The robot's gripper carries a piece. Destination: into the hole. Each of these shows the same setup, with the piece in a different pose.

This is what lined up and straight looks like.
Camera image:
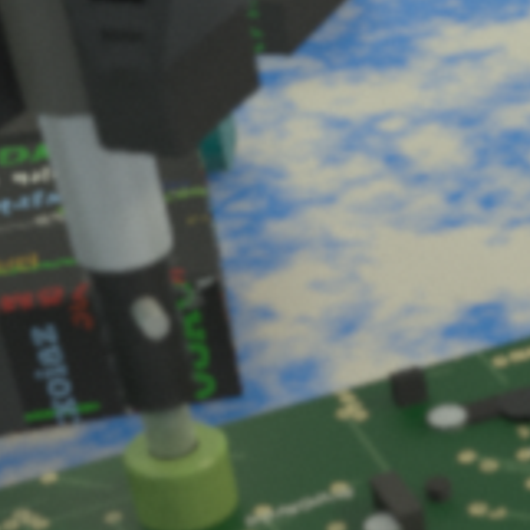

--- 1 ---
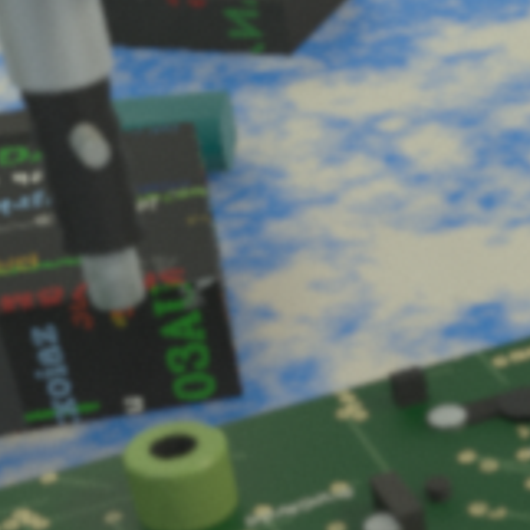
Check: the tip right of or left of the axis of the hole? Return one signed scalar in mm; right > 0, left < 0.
-1.8
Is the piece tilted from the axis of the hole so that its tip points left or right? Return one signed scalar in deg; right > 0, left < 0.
0.0
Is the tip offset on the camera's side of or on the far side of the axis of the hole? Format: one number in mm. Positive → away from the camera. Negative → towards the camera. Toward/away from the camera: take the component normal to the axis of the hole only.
-2.4
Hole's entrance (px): (173, 446)

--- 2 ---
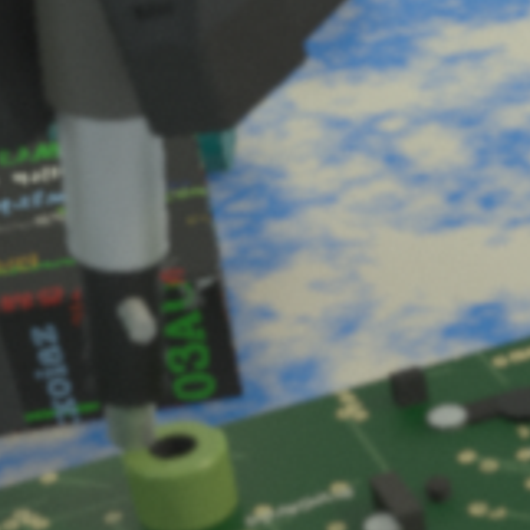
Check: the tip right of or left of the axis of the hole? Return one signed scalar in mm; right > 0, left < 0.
-4.3
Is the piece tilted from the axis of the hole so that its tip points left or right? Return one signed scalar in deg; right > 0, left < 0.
-8.6
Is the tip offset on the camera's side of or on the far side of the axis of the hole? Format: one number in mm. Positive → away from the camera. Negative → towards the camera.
2.3
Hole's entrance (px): (173, 446)

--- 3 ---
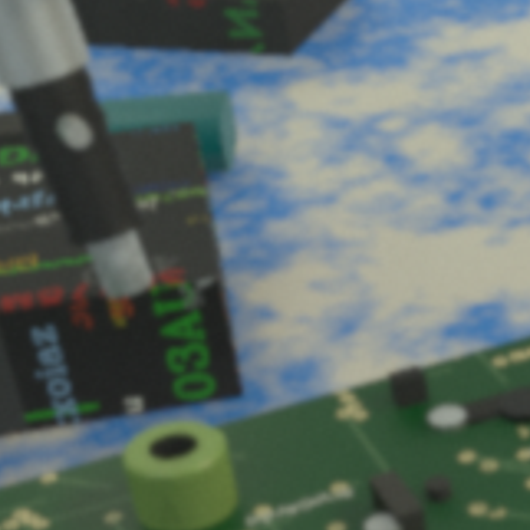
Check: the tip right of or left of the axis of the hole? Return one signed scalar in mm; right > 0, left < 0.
-0.4
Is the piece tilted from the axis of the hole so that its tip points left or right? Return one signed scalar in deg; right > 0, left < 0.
7.5
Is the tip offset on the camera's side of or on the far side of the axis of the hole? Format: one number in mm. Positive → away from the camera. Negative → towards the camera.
9.5
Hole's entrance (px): (173, 446)

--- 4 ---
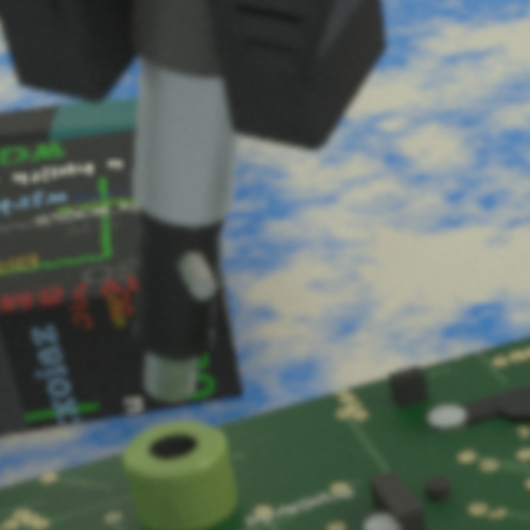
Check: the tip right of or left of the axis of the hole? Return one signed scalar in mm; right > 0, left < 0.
1.2
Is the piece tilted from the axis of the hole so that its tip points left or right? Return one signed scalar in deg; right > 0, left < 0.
-13.9
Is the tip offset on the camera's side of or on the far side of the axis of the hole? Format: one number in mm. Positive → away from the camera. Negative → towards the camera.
1.7
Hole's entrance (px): (173, 446)
